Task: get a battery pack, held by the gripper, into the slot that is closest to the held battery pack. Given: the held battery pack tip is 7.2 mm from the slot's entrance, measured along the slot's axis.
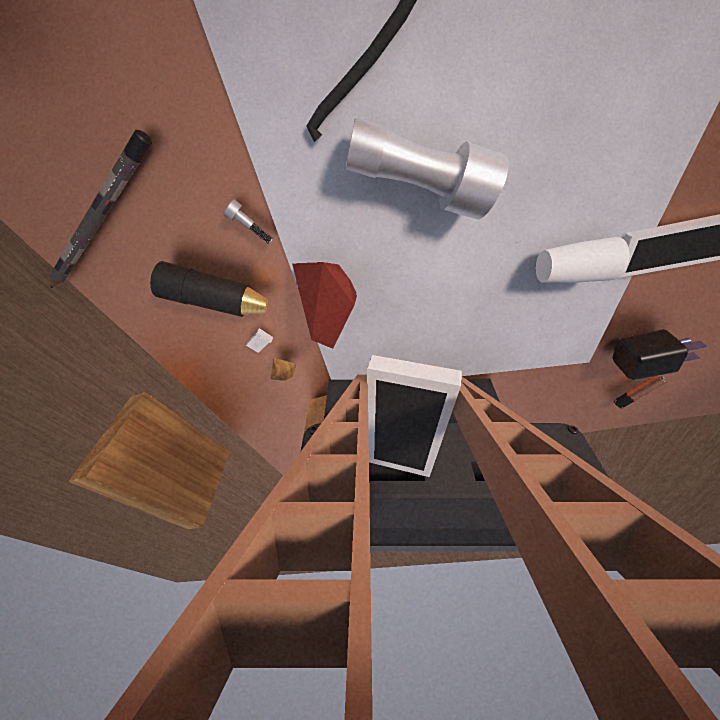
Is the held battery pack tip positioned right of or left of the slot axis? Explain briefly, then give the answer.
Tip at [398, 463], slot at [390, 470]
Gap along the axis ≈ 7.2 mm
Pushed straight in, it lands at [397, 470]
Its miss has a component of 7.7 px right
Scale that way ≈ 2.07 px/mm
Offset = 7.7 / 2.07 = 3.7 mm
Answer: right
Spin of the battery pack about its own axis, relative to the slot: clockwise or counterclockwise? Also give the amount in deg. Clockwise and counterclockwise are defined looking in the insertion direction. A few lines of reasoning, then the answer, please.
Across its tip, its midline runs from [369, 456] to [430, 470]
Matched to the slot, that would run from [368, 463] to [429, 463]
So it's rolled about 15° clockwise
Answer: clockwise, 15 degrees
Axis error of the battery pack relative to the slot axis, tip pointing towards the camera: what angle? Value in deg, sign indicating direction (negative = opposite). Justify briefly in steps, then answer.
If it were straight, the battery pack would be seen about 27° from end-on
It's seen about 26° from end-on
Its rear end leans 27 - 26 = 1° towards the camera, so its tip points away from the camera
Answer: -1
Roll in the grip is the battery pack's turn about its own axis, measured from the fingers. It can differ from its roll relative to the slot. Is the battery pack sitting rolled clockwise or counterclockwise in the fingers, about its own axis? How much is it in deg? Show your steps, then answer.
Across its tip, its midline runs from [369, 456] to [430, 470]
Square in the fingers, that would run from [368, 463] to [429, 463]
So it's rolled about 15° clockwise
Answer: clockwise, 15 degrees
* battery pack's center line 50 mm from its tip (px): [409, 399]
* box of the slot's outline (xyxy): [356, 461, 425, 481]
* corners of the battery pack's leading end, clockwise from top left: [370, 450], [430, 464], [429, 477], [367, 462]
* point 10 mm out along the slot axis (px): [391, 461]
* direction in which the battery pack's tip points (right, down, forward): [0.01, 0.71, 0.71]
